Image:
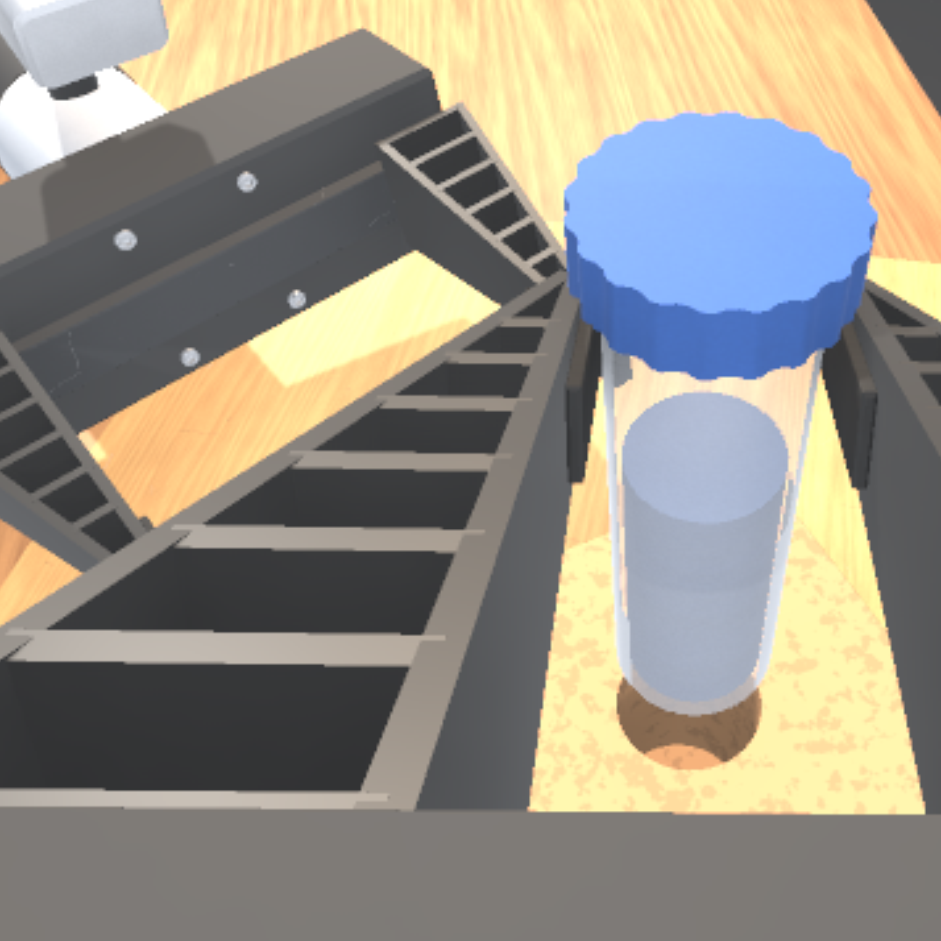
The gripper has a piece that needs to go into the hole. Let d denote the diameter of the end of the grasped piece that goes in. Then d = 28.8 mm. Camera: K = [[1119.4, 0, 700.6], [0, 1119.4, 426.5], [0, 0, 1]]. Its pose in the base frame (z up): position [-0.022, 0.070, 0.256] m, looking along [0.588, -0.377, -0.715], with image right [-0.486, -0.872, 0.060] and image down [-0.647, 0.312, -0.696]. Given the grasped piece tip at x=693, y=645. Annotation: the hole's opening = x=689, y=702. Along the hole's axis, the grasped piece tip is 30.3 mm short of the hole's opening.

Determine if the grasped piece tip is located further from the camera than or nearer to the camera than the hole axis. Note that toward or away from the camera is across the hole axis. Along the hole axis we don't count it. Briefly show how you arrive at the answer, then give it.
Tip at x=693, y=645, hole at x=689, y=702
Gap along the axis ≈ 30.3 mm
Pushed straight in, it lands at x=685, y=727
Its miss has a component of 25.2 px nearer to the camera
Scale that way ≈ 4.33 px/mm
Offset = 25.2 / 4.33 = 5.8 mm
Answer: nearer
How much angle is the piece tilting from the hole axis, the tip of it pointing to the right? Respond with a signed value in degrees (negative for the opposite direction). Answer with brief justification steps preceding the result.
Tip at x=693, y=645
50 mm back along its center line: x=703, y=483
If it were straight, that would be at x=711, y=464
The difference has a component of 6.4 px to the left
At about 6.56 px/mm, that's 6.4 / 6.56 = 1.0 mm
Its top leans asin(1.0 / 50) = 1° that way, so its tip points to the right
Answer: 1
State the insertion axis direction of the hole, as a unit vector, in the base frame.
[0.00, 0.00, -1.00]
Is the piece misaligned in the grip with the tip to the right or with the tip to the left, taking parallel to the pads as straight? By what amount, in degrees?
0 degrees
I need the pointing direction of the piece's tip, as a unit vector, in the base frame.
[0.06, -0.06, -1.00]
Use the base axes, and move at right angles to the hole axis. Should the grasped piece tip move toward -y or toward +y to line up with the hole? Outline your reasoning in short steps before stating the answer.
Move to the right ≈ 0.2 mm, along [-0.56, -0.83, 0.00]
Move further from the camera ≈ 5.8 mm, along [0.83, -0.56, 0.00]
y: 0.2 × -0.83 + 5.8 × -0.56 = -3.4 mm
Answer: -y
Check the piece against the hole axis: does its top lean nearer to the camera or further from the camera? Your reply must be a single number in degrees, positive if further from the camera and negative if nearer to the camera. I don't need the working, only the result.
-5
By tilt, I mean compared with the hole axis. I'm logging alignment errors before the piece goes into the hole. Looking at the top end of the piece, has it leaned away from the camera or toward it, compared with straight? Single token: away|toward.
toward
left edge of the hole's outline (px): x=616, y=695
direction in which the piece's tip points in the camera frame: [-0.03, 0.64, 0.77]
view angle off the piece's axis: 29 degrees
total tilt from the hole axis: 5 degrees
